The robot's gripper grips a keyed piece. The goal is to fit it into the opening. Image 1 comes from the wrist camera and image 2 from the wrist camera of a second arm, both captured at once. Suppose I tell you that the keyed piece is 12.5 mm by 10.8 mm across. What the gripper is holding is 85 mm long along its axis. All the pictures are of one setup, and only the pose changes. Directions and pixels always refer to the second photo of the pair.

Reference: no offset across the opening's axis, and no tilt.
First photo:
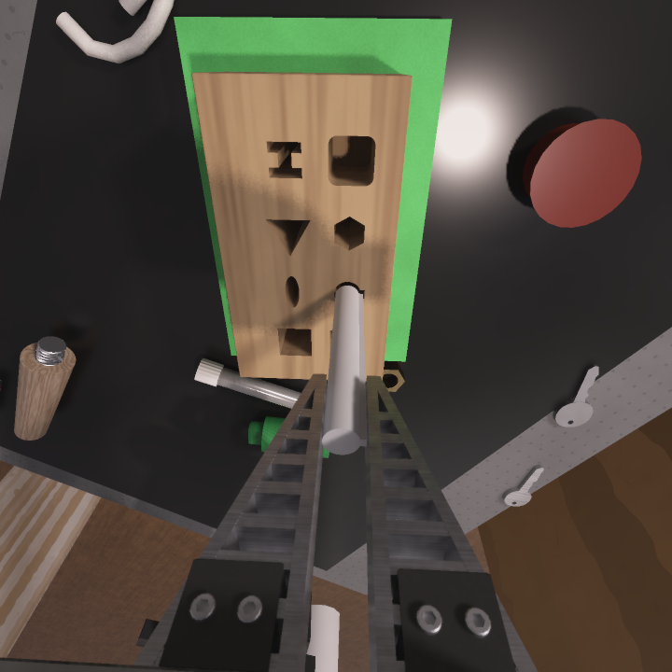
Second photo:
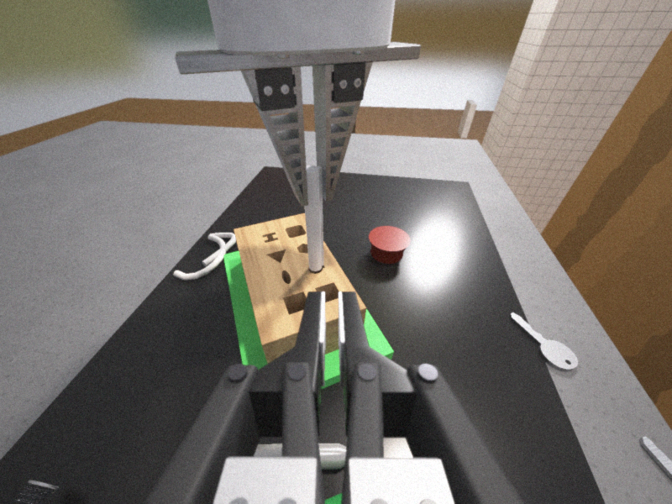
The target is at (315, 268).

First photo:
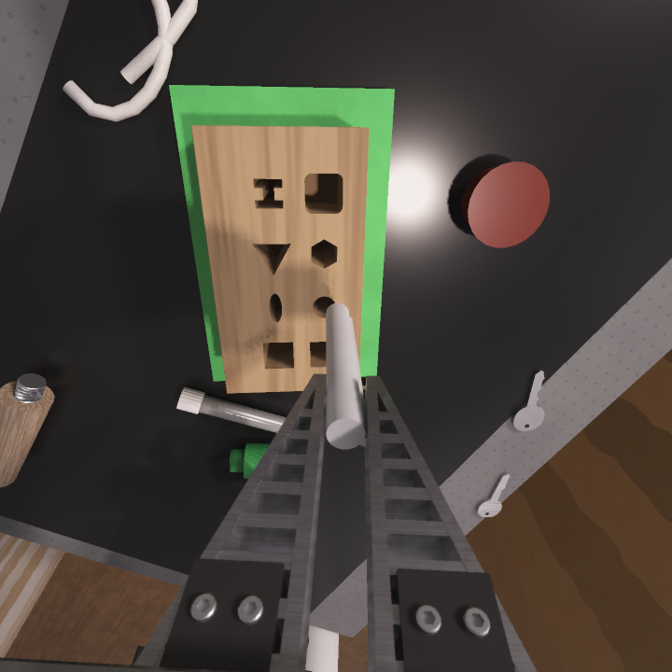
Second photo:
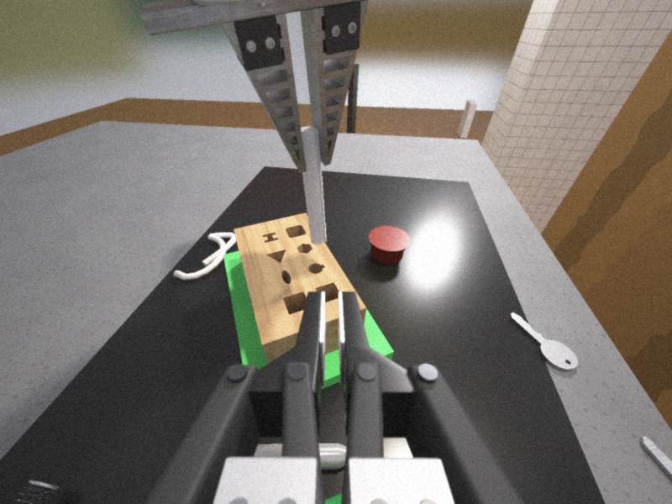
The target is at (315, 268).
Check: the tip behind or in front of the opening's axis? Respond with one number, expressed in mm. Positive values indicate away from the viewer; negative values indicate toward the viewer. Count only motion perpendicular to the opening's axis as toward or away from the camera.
7.7
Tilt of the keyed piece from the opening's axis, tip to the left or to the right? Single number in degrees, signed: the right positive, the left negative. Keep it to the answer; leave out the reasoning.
3
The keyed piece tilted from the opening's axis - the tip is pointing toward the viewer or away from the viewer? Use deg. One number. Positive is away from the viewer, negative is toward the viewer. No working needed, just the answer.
1
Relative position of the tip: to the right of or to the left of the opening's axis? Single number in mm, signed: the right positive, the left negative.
2.7
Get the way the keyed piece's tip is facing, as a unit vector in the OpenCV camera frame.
[0.05, 0.75, 0.66]
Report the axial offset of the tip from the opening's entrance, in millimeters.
23.8

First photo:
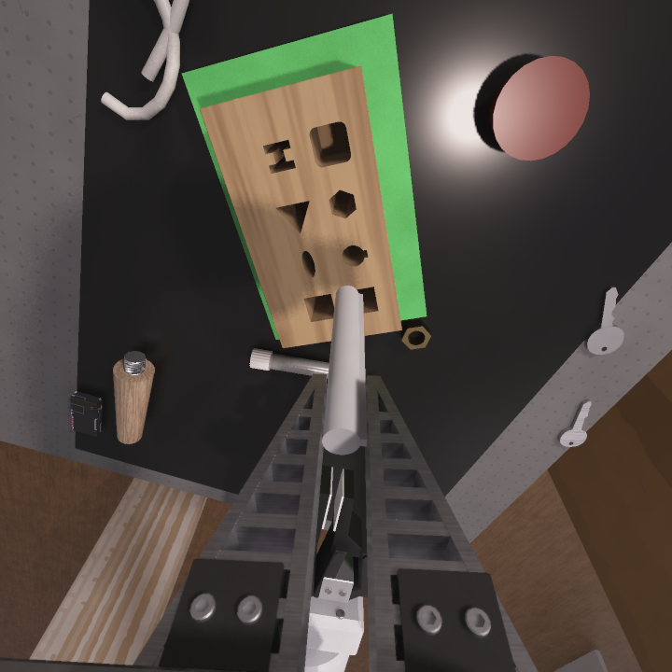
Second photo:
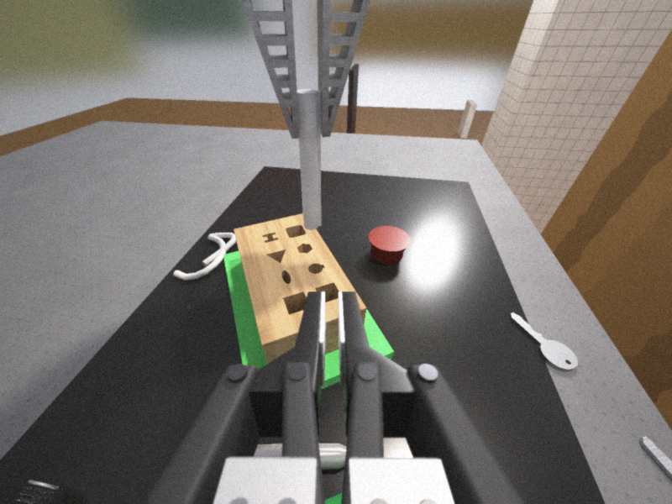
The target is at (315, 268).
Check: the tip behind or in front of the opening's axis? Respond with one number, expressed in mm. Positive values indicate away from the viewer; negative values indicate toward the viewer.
-1.7
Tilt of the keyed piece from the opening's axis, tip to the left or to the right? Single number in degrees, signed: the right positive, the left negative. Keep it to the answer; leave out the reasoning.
-1
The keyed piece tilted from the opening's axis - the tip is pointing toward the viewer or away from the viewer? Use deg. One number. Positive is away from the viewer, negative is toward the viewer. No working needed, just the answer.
1
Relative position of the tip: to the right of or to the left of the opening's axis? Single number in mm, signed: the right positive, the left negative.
-1.5
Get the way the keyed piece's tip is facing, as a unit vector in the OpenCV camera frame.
[-0.01, 0.74, 0.67]
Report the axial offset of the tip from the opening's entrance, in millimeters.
45.4

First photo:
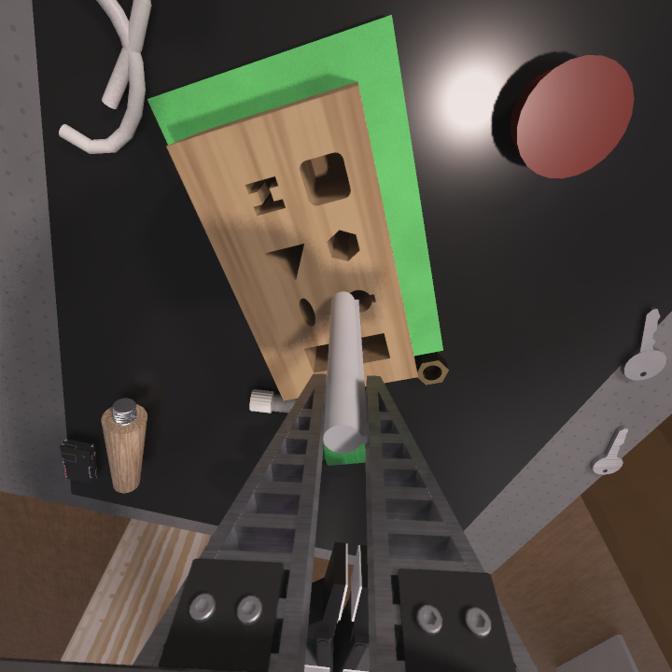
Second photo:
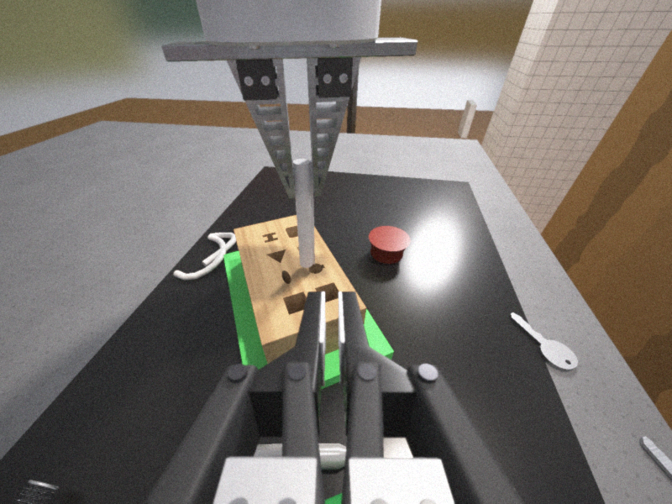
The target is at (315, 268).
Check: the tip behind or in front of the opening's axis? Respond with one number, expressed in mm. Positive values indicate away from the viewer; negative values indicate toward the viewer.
1.9
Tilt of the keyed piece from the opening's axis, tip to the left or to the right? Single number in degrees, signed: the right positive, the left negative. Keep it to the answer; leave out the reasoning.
-1
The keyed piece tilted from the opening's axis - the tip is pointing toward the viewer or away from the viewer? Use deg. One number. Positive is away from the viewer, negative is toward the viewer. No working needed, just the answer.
-3
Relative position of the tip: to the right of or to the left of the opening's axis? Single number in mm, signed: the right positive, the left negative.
-7.4
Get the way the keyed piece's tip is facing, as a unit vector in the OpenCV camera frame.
[-0.01, 0.79, 0.61]
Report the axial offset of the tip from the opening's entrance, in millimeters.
4.7

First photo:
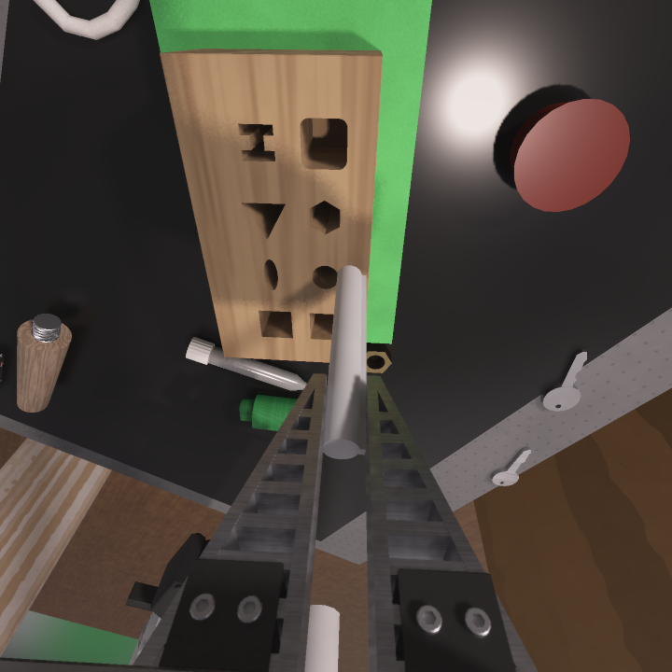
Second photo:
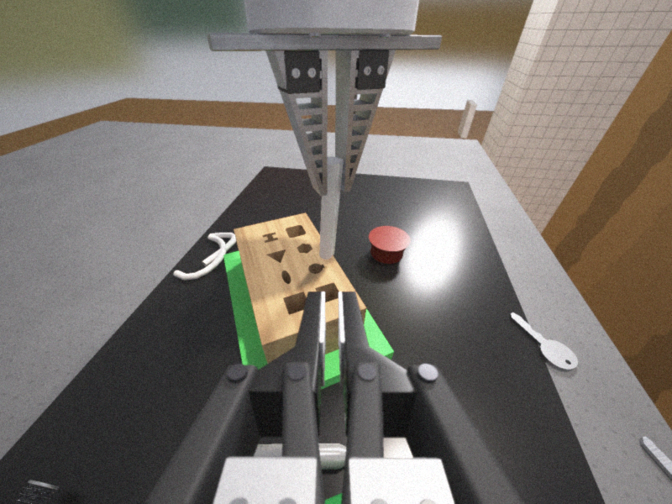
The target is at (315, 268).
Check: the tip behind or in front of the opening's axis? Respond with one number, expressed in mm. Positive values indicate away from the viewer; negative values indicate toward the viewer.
8.9
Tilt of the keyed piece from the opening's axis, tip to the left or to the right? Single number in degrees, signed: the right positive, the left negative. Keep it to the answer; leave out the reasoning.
-3
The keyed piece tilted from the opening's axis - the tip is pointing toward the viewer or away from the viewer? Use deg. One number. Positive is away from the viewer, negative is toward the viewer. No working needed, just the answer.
5
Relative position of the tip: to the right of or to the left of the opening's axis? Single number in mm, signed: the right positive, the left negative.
8.9
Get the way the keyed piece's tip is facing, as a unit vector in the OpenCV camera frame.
[-0.05, 0.70, 0.72]
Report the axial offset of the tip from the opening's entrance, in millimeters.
7.1

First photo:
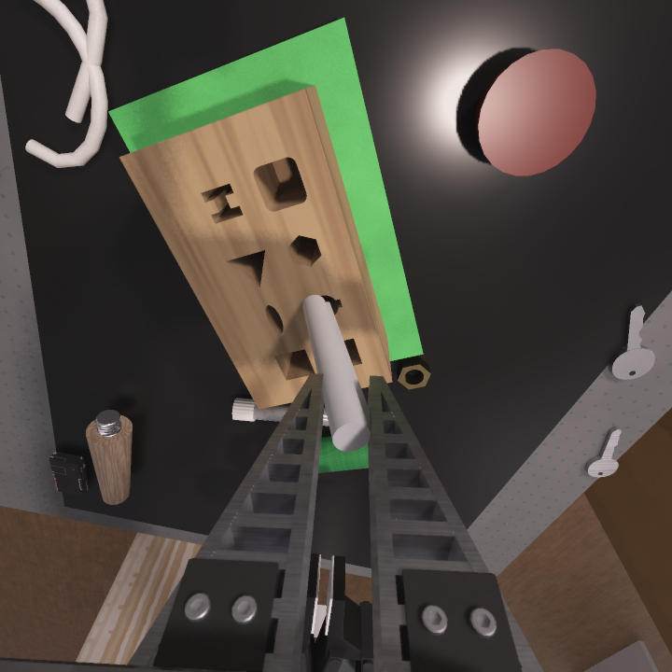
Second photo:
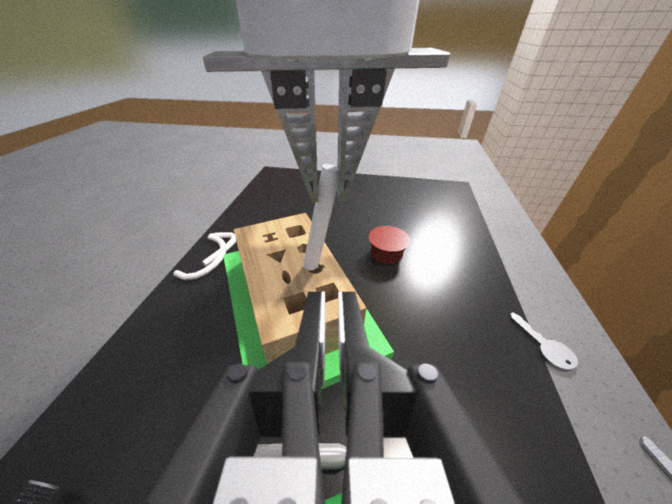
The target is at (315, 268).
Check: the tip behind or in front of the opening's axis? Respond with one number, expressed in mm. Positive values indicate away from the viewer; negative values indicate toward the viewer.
1.6
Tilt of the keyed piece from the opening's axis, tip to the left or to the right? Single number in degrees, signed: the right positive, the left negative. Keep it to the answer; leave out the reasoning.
-12
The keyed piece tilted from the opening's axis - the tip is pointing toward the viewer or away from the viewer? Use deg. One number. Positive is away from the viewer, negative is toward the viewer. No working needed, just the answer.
-3
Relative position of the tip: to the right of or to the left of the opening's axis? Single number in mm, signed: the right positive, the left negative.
-4.9
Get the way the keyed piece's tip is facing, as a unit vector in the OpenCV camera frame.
[-0.20, 0.79, 0.58]
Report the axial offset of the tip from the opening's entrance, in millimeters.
1.7
